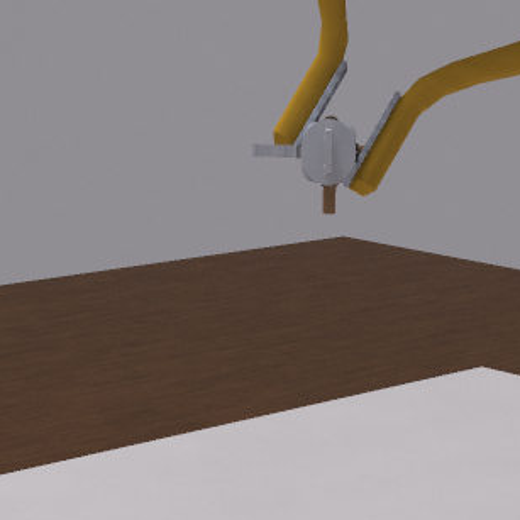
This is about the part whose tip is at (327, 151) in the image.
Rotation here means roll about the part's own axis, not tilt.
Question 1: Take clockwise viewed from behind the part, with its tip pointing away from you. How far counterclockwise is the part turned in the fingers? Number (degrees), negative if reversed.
-28

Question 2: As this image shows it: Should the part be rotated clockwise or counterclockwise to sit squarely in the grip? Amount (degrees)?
clockwise, 28°

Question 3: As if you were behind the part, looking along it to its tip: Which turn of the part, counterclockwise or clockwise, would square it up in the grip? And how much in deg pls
counterclockwise, 28°
